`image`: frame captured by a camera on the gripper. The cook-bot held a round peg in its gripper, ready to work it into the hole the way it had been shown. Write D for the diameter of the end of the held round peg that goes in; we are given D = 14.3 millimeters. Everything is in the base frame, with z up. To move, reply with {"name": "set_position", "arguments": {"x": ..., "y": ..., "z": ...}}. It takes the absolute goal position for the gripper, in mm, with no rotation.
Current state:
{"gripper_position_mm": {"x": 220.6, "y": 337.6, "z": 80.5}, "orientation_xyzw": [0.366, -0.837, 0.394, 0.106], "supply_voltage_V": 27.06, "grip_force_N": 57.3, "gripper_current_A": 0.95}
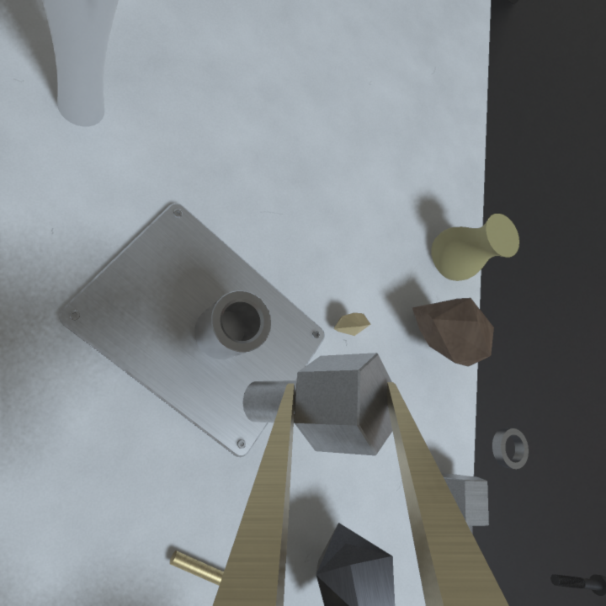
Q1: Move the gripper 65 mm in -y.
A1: {"name": "set_position", "arguments": {"x": 220.6, "y": 272.6, "z": 80.5}}
